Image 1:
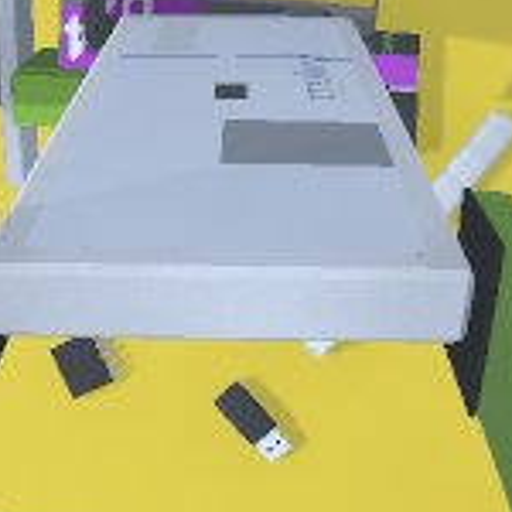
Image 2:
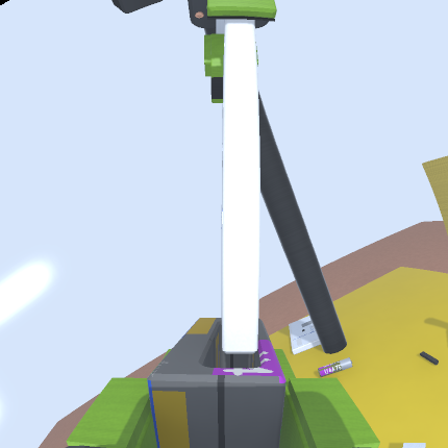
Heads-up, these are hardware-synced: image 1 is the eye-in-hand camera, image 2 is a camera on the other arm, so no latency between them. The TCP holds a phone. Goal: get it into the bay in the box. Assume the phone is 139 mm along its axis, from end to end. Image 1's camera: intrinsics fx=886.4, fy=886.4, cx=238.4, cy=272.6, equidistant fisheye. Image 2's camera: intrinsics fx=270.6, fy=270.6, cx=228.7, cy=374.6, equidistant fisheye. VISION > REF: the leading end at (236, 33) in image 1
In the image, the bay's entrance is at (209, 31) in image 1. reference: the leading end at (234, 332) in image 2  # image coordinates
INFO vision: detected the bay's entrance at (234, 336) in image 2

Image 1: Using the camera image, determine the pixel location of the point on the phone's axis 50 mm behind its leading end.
(233, 89)

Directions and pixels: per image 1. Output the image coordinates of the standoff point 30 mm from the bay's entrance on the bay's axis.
(204, 61)

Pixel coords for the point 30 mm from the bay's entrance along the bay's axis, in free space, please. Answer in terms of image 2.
(235, 256)

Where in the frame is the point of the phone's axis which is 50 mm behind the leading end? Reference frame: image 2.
(235, 207)

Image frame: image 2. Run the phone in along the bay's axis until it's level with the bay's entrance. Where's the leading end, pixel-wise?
(234, 332)

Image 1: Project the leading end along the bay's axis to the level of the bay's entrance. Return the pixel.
(236, 33)

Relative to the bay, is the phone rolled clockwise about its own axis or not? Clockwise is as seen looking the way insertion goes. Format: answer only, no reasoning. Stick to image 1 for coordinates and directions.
no

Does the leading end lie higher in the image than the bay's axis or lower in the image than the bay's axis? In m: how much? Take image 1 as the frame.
lower, 0.0006 m
